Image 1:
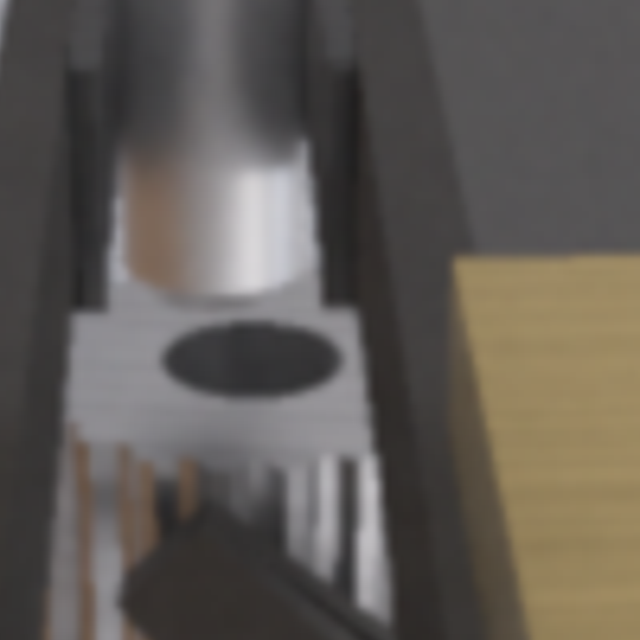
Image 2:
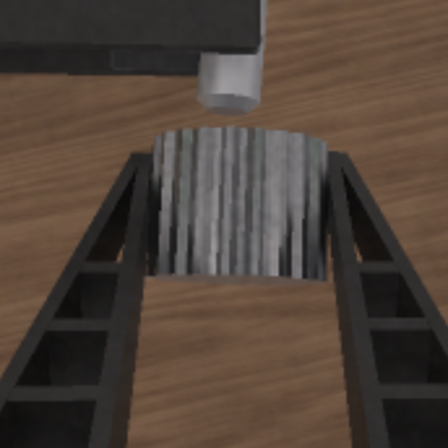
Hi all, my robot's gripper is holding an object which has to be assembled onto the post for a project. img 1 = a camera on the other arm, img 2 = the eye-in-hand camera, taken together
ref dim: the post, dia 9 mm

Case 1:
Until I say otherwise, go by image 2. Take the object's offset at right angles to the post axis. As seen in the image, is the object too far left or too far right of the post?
Too far right
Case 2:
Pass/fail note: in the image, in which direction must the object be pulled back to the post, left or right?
Left
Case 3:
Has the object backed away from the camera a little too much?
No
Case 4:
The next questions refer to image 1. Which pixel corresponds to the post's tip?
(212, 290)
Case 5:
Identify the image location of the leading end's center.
(252, 359)
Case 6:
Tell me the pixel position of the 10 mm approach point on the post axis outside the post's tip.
(213, 473)
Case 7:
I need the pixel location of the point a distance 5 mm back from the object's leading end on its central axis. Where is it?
(252, 446)
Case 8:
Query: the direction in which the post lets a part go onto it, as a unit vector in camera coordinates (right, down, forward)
[0.01, -0.98, -0.19]
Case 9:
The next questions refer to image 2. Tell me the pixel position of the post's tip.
(227, 111)
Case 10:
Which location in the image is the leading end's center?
(240, 143)
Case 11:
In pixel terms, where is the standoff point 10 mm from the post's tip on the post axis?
(221, 183)
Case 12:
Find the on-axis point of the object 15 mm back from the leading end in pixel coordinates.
(237, 256)
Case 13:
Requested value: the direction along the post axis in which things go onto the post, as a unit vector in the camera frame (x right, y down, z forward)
[0.08, -0.94, 0.34]
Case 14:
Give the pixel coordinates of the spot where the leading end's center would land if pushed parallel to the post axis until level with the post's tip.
(243, 110)
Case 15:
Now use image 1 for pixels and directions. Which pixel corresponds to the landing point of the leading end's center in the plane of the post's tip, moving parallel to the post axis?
(252, 274)
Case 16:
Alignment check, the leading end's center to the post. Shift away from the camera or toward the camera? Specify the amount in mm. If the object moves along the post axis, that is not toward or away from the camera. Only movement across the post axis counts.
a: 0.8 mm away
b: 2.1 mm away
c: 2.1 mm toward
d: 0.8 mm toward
c
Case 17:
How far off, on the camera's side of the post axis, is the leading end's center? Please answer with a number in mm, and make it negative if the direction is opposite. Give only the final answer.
-2.1
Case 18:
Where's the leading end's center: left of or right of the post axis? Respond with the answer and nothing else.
right
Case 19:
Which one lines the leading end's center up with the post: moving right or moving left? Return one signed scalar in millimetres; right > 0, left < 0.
-2.0
